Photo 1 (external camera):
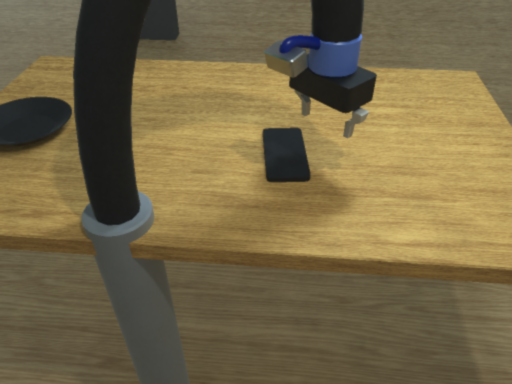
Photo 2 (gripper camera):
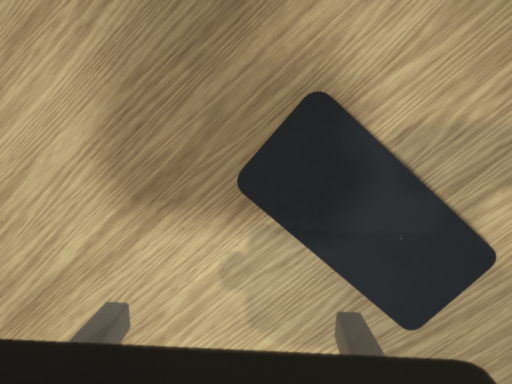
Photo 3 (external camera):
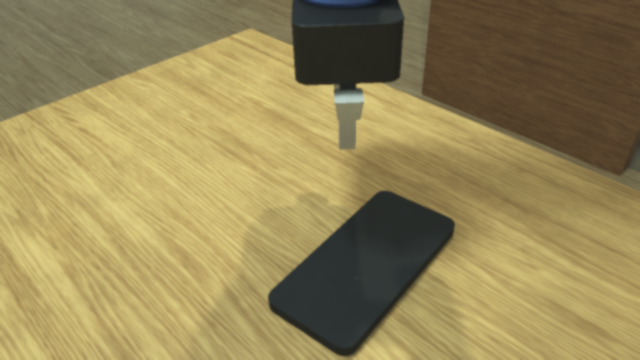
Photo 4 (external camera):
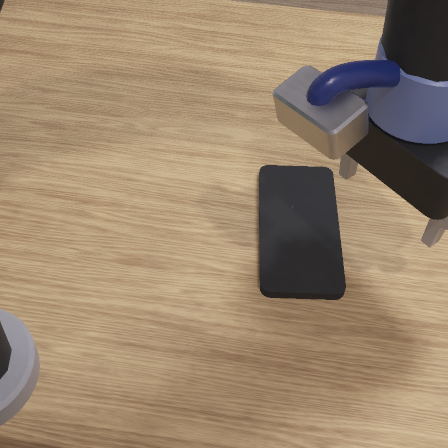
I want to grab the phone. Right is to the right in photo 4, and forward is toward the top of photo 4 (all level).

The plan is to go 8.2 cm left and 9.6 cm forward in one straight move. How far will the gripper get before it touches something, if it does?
All the way
